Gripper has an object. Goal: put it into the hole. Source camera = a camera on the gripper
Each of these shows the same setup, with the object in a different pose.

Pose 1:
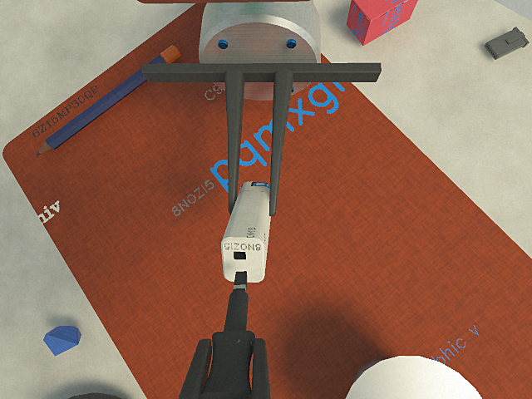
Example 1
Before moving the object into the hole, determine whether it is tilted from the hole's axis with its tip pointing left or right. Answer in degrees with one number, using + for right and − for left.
-3

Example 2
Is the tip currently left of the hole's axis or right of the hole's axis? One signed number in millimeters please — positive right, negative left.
+2.2

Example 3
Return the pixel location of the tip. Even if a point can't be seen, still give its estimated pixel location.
(241,274)

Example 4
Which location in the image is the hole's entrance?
(239,255)

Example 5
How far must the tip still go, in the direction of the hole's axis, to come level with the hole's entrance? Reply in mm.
8.2 mm

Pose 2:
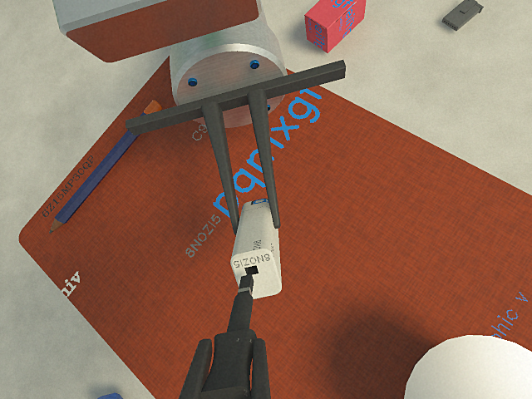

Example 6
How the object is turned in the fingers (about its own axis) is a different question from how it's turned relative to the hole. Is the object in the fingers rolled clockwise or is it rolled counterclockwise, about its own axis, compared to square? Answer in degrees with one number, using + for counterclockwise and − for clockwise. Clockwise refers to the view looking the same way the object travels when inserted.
+14

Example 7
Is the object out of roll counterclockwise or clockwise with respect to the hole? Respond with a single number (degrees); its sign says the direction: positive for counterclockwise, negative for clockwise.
0

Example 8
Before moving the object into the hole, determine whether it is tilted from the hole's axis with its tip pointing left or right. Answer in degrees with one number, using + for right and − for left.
+2

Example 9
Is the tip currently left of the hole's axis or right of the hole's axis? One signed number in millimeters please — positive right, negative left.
-1.1

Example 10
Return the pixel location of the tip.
(247,278)

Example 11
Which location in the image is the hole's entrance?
(251,270)

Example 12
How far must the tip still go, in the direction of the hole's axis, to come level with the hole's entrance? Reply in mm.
5.4 mm

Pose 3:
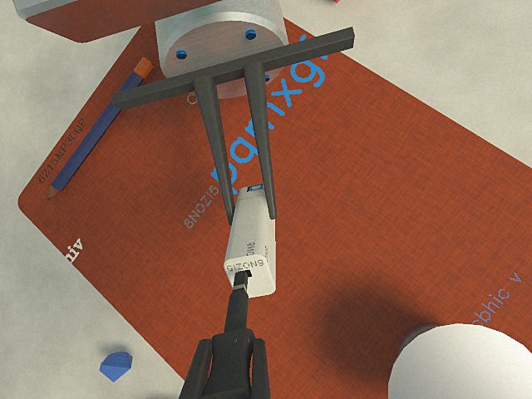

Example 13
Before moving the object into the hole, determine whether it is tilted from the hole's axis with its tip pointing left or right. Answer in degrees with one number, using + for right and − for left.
0

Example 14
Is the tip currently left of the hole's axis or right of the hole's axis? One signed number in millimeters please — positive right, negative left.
-1.2

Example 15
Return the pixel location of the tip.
(241,274)

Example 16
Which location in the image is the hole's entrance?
(245,274)

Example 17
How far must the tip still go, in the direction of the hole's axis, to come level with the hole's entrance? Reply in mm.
3.4 mm

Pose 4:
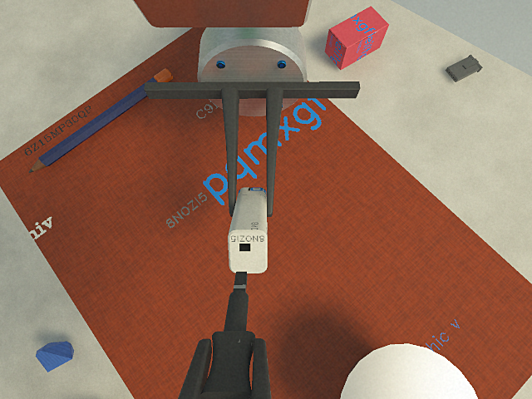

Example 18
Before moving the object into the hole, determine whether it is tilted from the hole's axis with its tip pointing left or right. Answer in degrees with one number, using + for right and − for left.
0

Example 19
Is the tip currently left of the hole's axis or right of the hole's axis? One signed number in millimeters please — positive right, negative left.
0.0

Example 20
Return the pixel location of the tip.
(241,274)

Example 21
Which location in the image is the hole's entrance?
(244,247)

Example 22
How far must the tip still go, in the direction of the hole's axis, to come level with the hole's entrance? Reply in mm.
19.5 mm

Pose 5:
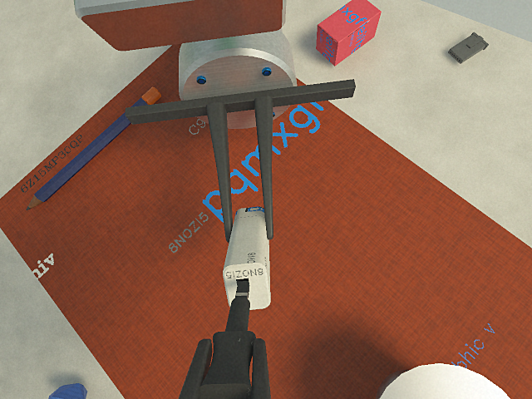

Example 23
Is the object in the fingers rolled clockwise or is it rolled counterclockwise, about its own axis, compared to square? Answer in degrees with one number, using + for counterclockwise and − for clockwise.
+2

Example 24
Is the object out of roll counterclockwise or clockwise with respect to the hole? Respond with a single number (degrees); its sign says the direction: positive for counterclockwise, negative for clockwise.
-4

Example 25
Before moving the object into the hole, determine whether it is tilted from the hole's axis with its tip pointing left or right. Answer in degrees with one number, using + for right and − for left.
+2

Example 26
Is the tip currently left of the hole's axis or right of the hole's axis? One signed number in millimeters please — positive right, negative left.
+0.4

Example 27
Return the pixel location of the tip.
(244,284)

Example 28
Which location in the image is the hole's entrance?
(242,282)

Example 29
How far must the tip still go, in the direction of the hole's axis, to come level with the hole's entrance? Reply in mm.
3.2 mm

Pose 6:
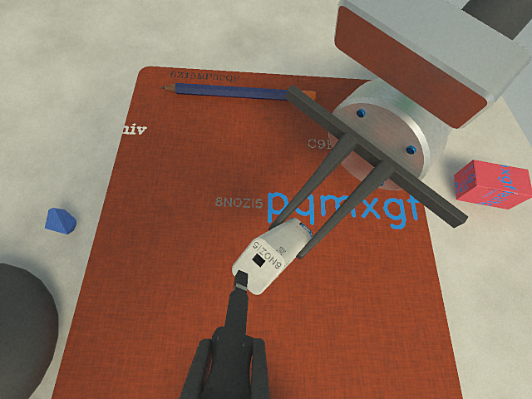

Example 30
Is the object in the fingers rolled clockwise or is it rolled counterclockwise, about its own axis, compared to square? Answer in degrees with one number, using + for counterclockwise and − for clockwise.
-27

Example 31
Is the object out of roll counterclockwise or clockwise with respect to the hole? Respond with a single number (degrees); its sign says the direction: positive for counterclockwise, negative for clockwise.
+9

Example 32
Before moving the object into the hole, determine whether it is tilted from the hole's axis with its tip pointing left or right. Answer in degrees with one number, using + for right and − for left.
-19

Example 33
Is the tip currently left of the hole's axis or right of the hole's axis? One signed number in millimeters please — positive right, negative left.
-1.2

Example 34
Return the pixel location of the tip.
(241,274)

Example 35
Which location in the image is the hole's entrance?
(258,260)

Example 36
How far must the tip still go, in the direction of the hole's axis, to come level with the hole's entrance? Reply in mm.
13.9 mm

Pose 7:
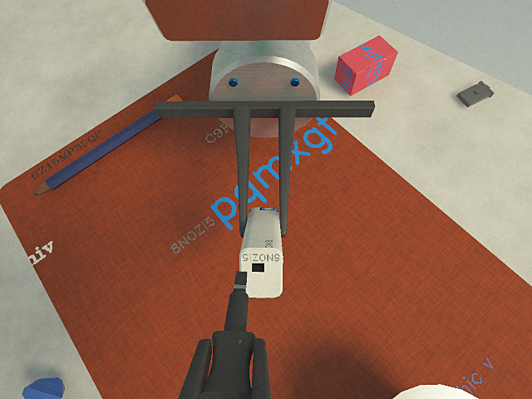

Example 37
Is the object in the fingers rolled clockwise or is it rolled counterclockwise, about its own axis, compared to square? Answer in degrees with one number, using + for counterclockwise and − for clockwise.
-3

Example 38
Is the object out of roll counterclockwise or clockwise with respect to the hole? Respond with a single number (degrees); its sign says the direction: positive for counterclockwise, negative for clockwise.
-3

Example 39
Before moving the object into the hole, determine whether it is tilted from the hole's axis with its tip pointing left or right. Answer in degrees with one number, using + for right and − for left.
-2

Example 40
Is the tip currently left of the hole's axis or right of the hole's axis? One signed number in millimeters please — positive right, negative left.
-5.7

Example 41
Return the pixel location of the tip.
(241,274)

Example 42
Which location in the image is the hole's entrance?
(258,267)

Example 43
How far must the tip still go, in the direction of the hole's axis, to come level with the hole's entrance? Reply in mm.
5.8 mm

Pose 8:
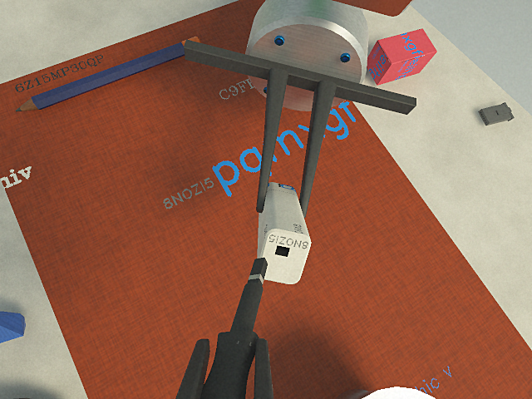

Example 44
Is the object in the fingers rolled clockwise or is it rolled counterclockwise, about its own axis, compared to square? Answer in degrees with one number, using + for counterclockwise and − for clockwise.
+21

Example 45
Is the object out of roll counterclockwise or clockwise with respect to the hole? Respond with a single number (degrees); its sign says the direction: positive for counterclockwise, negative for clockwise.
+33

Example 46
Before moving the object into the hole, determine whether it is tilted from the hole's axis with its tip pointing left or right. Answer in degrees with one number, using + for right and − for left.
+12

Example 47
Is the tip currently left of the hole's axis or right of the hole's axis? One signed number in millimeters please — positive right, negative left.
-7.4

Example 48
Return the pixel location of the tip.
(261,260)

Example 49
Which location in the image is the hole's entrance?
(282,251)

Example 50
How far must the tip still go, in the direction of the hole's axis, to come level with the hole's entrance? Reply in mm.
1.6 mm
